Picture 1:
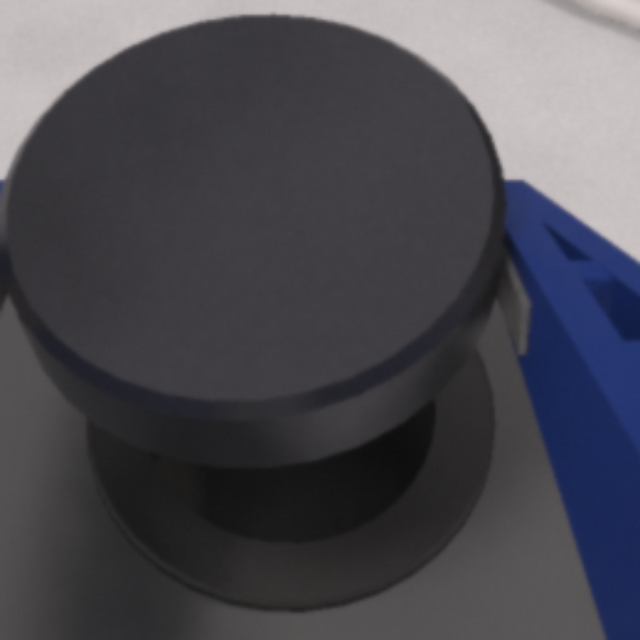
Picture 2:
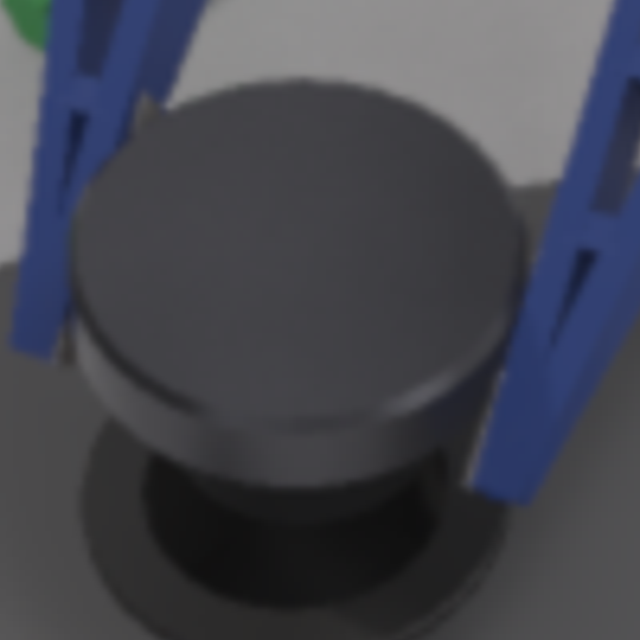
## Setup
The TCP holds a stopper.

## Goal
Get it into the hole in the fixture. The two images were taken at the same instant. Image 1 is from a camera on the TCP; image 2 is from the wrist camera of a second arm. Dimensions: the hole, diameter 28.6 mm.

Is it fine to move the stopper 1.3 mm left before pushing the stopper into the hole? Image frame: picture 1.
No. That move goes the wrong way. Tilt the stopper's upper end 3 degrees right, pivoting on its lower end. Move the stopper 1.3 mm right. Then push it straight in.
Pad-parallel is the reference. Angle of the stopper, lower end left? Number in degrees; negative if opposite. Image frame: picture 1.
-5
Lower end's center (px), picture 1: (271, 350)
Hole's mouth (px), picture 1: (289, 404)
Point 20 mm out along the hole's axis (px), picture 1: (283, 291)
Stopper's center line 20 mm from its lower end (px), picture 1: (251, 219)
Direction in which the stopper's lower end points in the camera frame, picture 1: [0.09, 0.62, 0.78]
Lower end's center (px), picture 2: (302, 414)
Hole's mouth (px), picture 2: (295, 483)
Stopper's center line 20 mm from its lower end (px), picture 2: (297, 273)
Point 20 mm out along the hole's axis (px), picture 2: (280, 347)
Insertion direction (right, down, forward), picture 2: [0.06, 0.65, 0.76]
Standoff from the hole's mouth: 10.7 mm
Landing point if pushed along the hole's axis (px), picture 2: (309, 485)
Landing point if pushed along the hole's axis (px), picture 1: (275, 408)
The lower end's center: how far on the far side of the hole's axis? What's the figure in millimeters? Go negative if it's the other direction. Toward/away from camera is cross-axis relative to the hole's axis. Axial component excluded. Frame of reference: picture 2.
-0.4
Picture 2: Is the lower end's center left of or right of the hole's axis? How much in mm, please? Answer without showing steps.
Right, 1.3 mm
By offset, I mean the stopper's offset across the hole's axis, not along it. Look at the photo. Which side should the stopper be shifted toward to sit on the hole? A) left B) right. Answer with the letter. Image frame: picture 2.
A
